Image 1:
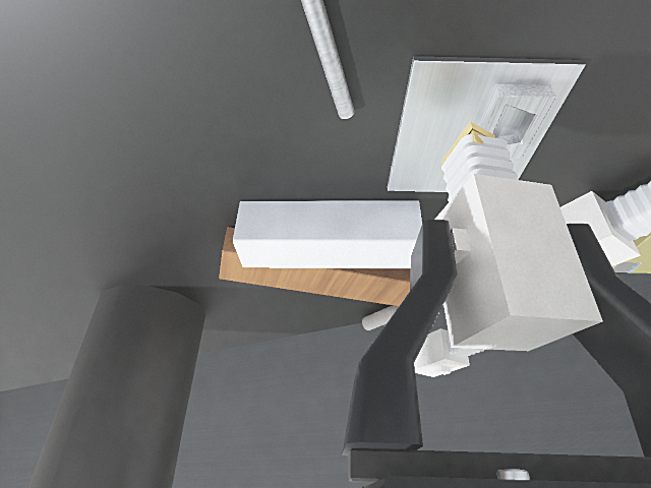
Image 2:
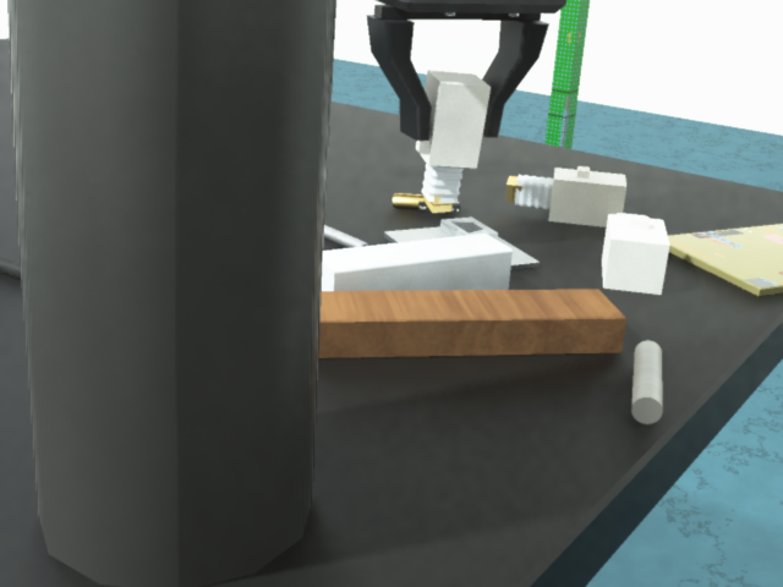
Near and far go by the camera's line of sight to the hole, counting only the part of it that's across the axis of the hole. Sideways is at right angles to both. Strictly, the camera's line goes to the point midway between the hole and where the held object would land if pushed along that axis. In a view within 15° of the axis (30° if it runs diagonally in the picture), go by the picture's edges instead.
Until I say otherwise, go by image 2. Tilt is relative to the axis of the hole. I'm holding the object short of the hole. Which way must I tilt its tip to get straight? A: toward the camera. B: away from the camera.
A
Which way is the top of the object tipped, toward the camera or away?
toward
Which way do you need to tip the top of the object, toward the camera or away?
away
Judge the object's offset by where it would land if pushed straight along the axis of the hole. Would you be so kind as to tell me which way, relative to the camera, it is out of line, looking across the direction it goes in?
Toward the camera
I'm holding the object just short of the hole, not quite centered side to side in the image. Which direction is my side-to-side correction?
Rightward.
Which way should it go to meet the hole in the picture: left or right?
Right
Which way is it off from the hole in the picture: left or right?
Left
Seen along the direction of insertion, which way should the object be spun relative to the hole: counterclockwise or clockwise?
It should be spun counterclockwise.
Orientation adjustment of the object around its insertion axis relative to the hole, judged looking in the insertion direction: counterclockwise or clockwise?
counterclockwise
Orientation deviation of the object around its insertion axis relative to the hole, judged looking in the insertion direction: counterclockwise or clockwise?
clockwise
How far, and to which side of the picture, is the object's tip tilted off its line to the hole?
4° to the left
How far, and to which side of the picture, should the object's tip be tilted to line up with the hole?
4° to the right
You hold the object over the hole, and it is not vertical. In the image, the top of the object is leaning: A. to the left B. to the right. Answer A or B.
B
